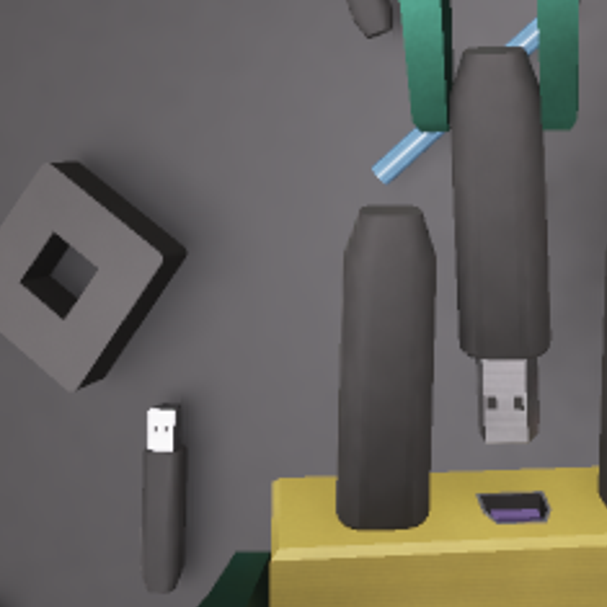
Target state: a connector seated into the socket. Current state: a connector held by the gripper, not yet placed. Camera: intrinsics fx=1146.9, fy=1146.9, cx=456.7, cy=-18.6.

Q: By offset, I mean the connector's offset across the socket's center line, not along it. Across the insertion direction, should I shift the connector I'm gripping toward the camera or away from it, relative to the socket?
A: I should shift it toward the camera.
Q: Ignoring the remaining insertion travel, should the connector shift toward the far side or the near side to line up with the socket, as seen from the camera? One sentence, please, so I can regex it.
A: It should shift toward the near side.
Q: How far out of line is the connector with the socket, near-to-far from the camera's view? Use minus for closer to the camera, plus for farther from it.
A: +1.4 mm
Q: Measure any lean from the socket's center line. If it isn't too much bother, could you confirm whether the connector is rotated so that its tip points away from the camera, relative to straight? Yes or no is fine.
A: Yes
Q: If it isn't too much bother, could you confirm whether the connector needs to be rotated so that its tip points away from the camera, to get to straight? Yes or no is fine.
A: No
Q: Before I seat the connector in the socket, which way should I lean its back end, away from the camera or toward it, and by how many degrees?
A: Away from the camera, by 4 degrees.
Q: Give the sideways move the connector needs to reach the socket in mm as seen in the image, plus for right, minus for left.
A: +1.2 mm
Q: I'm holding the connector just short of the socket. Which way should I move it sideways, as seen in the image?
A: Right.
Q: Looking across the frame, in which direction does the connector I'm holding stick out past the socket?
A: To the left.
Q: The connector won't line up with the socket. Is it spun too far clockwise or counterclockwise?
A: It's spun 15° too far clockwise.
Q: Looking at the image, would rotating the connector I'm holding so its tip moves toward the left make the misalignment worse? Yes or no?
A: No
